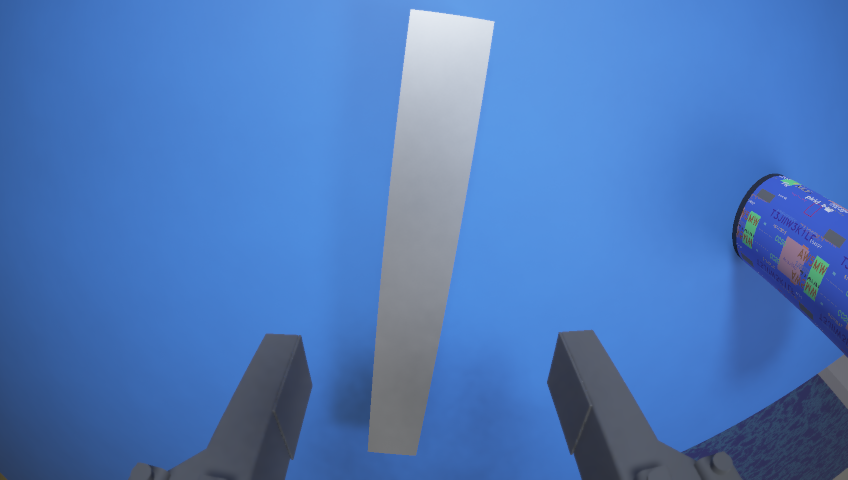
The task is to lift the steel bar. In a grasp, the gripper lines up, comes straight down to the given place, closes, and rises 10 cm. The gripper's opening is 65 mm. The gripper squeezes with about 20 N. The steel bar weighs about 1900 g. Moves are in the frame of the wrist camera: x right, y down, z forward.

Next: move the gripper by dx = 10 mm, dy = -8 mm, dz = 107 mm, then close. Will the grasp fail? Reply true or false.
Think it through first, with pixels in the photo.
Open fingertips: [384, 287] and [509, 285]
Their height above the table: 17 mm
Way in: a finger hits the steel bar at [383, 313].
Answer: true

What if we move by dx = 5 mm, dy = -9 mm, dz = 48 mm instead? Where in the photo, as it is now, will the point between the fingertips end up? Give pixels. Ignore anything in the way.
[441, 300]

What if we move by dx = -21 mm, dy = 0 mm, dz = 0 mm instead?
[348, 362]
